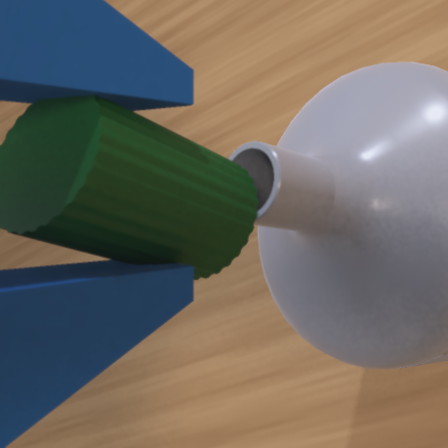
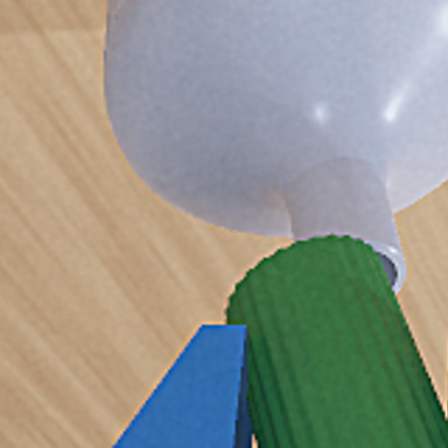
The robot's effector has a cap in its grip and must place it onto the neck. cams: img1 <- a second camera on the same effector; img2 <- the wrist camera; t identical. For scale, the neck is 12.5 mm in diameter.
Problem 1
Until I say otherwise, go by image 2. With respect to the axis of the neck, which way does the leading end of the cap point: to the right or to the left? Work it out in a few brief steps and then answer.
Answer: Leading end at (304, 292)
10 mm back along its center line: (333, 379)
If it were straight, that would be at (317, 380)
The difference has a component of 16.1 px to the right
At about 9.91 px/mm, that's 16.1 / 9.91 = 1.6 mm
Its rear end leans asin(1.6 / 10) = 9° that way, so its leading end points to the left
Final answer: left

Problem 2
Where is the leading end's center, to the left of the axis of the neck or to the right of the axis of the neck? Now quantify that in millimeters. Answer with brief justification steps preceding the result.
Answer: Leading end at (304, 292), neck at (353, 280)
Gap along the axis ≈ 3.2 mm
Pushed straight on, it lands at (301, 267)
Its miss has a component of 49.7 px to the left
Scale that way ≈ 8.79 px/mm
Offset = 49.7 / 8.79 = 5.7 mm
Final answer: 5.7 mm left

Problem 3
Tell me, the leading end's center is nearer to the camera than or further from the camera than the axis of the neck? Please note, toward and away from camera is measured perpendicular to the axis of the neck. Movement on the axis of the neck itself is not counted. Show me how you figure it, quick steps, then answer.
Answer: Image 2: leading end at (304, 292), neck at (353, 280)
Image 1: leading end at (208, 218), neck at (248, 181)
Let g be the gap along the axis, d the offset away from image 2's camera, and s the offset to the right in image 2
s ≈ -5.7 mm
In image 2 it looks 0.0 mm out along the axis: 0.8 g + 0.6 d + 0.02 s = 0.0
In image 1 it looks 4.1 mm out along the axis: 0.73 g - 0.66 d + 0.17 s = 4.1
Solving: g = 3.2 mm, d = -4.1 mm
Final answer: nearer

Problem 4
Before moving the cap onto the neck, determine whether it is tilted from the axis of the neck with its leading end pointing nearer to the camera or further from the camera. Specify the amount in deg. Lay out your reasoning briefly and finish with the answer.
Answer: If it were straight, the cap would be seen about 53° from end-on
It's seen about 58° from end-on
Its rear end leans 58 - 53 = 5° further from the camera, so its leading end points nearer to the camera
Final answer: 5° nearer
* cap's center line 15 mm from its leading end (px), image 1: (120, 185)
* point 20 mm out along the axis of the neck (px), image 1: (124, 154)
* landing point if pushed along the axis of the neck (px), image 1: (225, 221)
